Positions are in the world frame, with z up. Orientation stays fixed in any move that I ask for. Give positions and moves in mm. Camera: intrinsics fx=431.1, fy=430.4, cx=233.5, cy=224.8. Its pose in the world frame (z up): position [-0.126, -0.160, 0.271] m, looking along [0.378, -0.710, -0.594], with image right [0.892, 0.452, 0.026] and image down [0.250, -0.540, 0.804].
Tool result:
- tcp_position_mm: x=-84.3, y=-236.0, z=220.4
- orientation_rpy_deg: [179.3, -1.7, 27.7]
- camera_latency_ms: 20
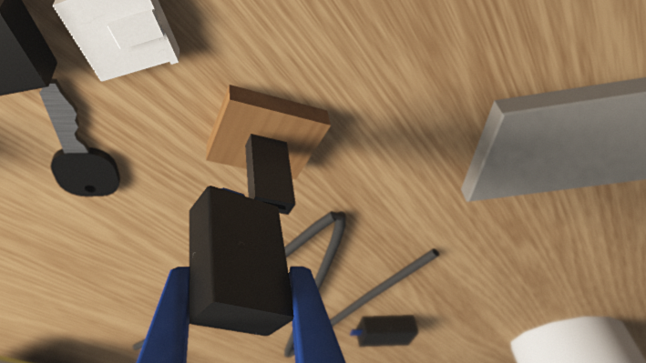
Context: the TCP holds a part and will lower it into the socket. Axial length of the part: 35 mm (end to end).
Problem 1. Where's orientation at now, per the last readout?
[179.3, -1.7, 27.7]
